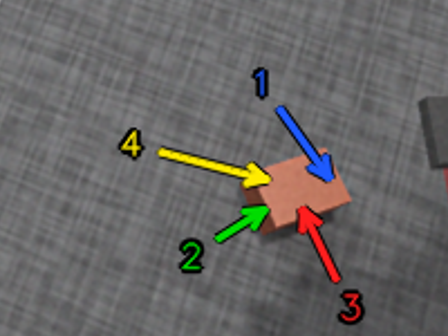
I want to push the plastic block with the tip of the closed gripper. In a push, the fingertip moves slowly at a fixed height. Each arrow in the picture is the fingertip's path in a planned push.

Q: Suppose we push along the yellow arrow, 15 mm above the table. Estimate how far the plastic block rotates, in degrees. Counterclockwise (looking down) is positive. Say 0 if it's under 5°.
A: 0
